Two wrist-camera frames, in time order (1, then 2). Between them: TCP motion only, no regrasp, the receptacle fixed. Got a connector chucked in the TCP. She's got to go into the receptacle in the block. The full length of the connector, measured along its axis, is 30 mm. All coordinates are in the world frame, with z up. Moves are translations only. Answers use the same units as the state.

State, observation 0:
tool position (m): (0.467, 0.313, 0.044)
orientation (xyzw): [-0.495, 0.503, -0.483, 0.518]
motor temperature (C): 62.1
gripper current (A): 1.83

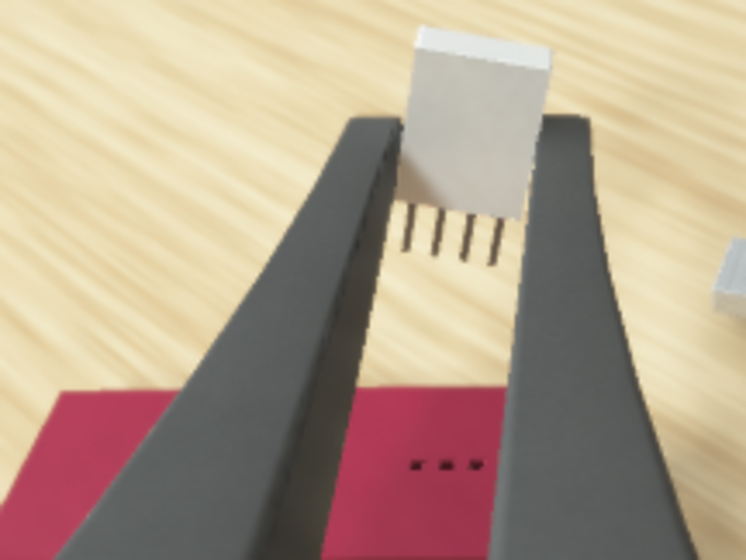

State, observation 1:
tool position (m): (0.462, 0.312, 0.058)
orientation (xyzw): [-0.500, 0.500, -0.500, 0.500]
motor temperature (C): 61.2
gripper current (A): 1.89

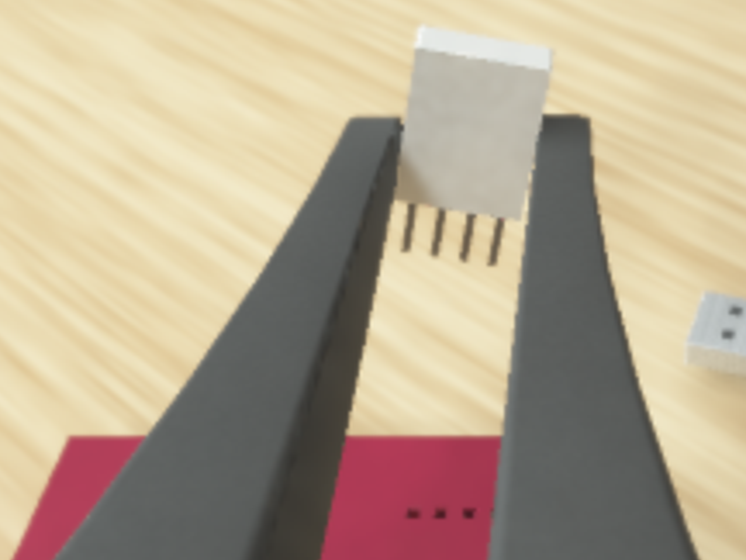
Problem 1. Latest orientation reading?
[-0.500, 0.500, -0.500, 0.500]
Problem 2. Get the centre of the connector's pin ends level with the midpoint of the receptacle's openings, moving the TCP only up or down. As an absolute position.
(0.462, 0.312, 0.027)
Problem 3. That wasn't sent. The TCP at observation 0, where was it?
(0.467, 0.313, 0.044)
